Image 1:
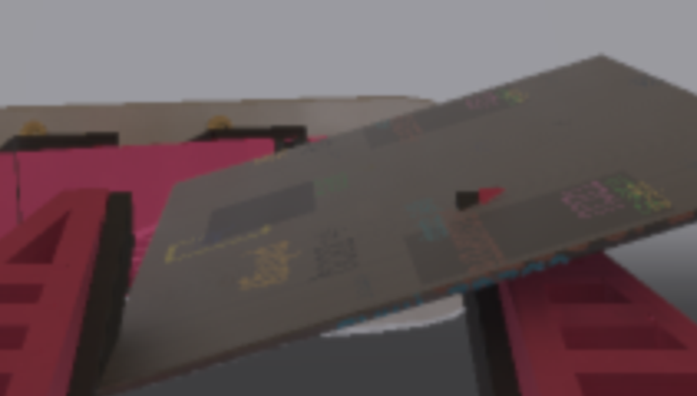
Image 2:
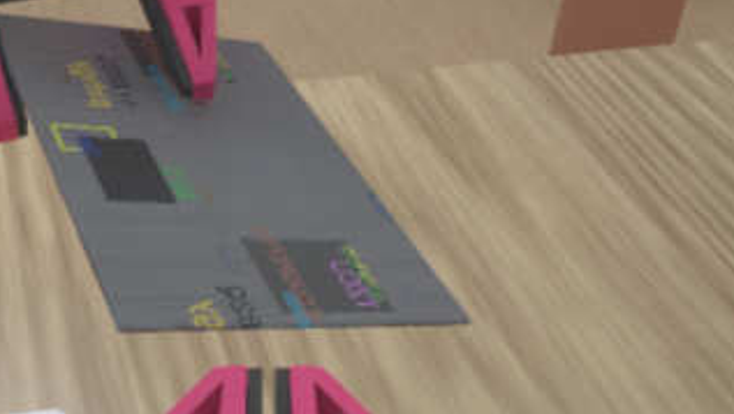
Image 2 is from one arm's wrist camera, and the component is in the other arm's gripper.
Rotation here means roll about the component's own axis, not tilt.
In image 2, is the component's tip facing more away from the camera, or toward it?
toward
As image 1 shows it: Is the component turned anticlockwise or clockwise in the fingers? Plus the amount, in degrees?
17° anticlockwise
